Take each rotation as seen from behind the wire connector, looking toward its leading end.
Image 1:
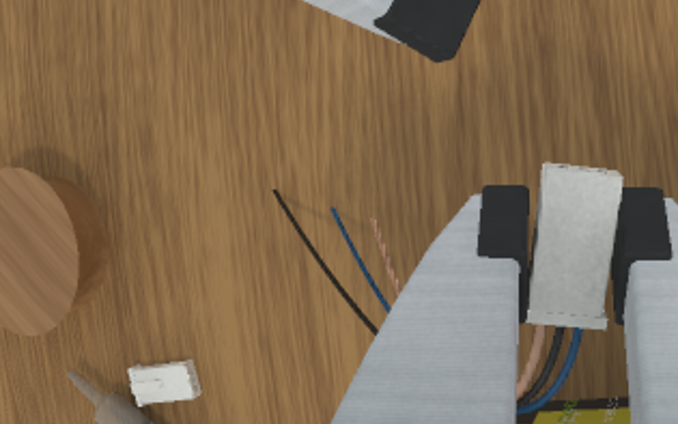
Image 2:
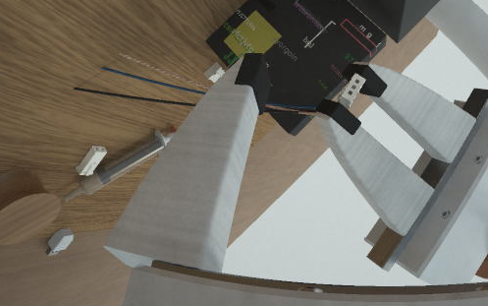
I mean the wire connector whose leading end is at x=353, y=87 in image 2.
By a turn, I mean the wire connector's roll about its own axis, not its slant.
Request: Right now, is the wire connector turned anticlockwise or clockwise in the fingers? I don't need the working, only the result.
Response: clockwise
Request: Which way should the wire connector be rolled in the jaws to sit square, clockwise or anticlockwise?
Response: anticlockwise
